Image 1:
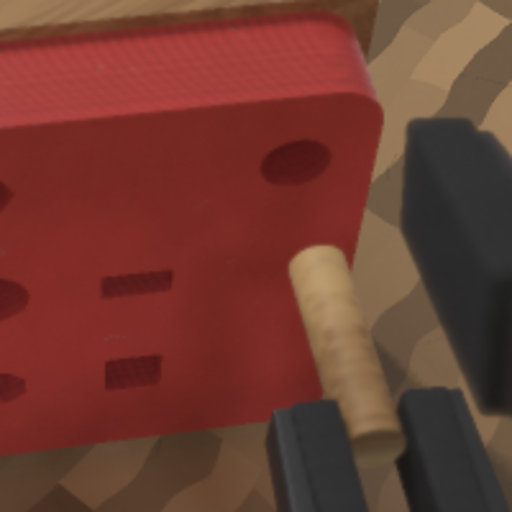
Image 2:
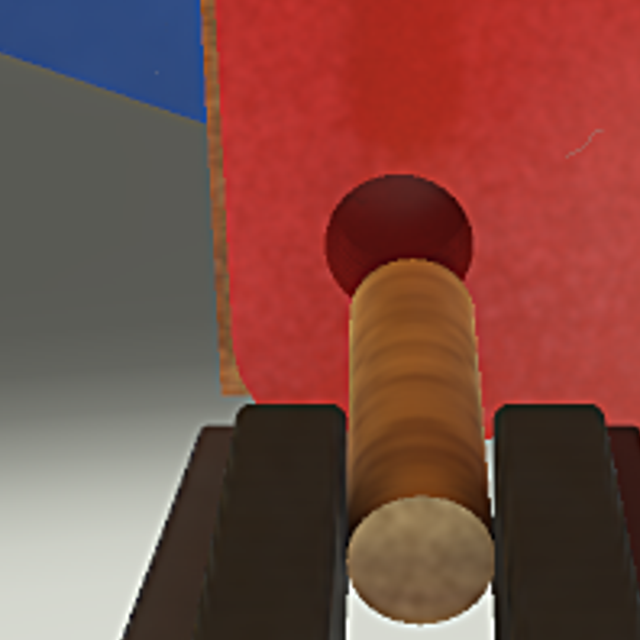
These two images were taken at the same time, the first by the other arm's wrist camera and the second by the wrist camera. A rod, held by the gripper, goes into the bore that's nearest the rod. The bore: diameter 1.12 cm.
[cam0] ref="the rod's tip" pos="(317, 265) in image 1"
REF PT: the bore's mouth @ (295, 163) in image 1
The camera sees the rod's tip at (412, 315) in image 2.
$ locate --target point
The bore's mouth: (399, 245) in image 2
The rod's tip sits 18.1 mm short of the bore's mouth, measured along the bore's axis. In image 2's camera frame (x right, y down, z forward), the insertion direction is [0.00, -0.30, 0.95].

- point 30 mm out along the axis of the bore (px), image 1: (345, 331)
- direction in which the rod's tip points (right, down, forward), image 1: [-0.13, -0.62, 0.77]
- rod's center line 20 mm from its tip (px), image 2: (417, 462)
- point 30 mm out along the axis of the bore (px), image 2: (395, 394)
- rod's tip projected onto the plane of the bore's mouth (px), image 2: (412, 232)
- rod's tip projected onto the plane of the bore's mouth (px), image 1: (288, 168)

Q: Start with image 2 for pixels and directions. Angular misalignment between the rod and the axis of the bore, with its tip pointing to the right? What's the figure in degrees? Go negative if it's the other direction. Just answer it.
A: -1

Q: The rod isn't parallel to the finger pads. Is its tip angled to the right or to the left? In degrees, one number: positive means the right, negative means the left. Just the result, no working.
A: -1

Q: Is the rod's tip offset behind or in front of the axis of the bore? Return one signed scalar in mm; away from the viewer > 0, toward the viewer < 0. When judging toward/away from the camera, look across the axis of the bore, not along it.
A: -1.0

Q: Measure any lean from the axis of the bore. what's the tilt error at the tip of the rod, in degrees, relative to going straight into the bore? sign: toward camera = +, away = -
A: +6°
